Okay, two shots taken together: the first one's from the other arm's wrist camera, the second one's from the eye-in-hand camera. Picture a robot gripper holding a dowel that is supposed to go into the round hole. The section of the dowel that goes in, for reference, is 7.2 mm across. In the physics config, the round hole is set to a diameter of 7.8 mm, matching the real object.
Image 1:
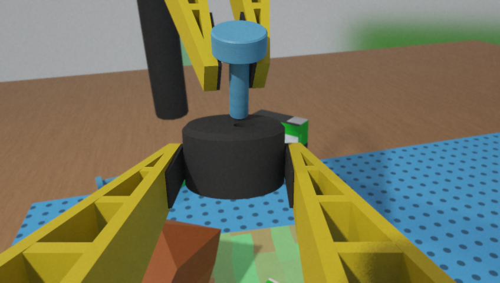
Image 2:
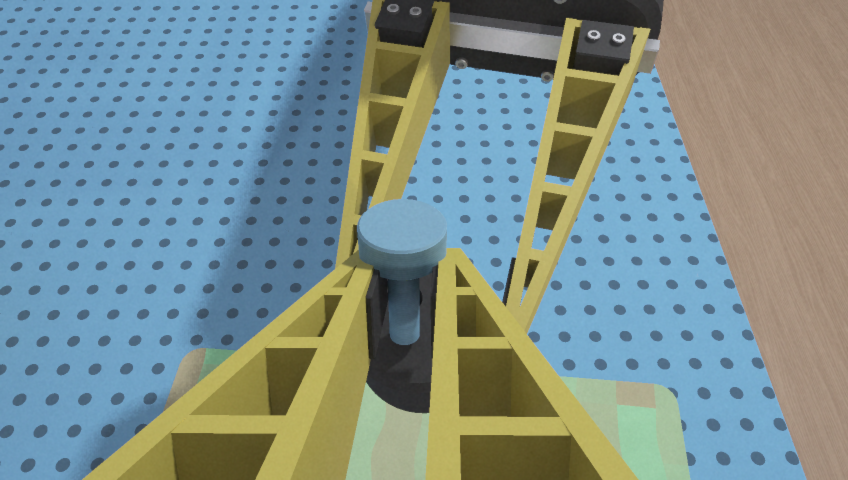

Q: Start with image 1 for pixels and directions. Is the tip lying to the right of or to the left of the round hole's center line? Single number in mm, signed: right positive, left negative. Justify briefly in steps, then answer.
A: Tip at [239, 114], round hole at [244, 124]
Gap along the axis ≈ 1.9 mm
Pushed straight in, it lands at [239, 119]
Its miss has a component of 4.8 px left
Scale that way ≈ 2.66 px/mm
Offset = 4.8 / 2.66 = 1.8 mm
Answer: -1.8
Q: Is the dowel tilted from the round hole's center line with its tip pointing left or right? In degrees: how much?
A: 1 degree left
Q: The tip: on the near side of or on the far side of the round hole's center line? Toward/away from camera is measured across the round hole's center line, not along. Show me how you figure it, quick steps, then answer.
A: Image 1: tip at [239, 114], round hole at [244, 124]
Image 2: tip at [404, 334], round hole at [407, 298]
Let g be the gap along the axis, d the offset away from image 1's camera, and s the offset to the right in image 1
s ≈ -1.8 mm
In image 1 it looks 4.1 mm out along the axis: 0.98 g + 0.22 d = 4.1
In image 2 it looks -8.5 mm out along the axis: 0.4 g - 0.84 d + 0.37 s = -8.5
Solving: g = 1.9 mm, d = 10.2 mm
Answer: far side
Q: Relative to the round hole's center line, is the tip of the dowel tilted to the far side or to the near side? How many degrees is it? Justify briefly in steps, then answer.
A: If it were straight, the dowel would be seen about 79° from end-on
It's seen about 55° from end-on
Its rear end leans 79 - 55 = 24° to the near side, so its tip points to the far side
Answer: 24 degrees to the far side
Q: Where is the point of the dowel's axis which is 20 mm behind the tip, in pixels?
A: [239, 67]
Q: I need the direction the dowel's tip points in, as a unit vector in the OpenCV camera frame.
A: [-0.02, 0.78, 0.63]
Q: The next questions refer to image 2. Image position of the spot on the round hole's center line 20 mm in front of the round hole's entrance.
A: [399, 263]
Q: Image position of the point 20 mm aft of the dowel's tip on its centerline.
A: [403, 272]
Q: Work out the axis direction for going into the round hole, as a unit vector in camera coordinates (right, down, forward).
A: [0.06, 0.47, 0.88]
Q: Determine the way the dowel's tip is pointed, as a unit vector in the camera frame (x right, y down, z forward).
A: [0.00, 0.78, 0.62]
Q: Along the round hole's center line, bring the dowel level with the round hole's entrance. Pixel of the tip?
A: [405, 337]
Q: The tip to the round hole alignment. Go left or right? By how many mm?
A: 2.7 mm right
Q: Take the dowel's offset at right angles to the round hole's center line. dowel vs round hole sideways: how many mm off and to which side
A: 2.7 mm, left
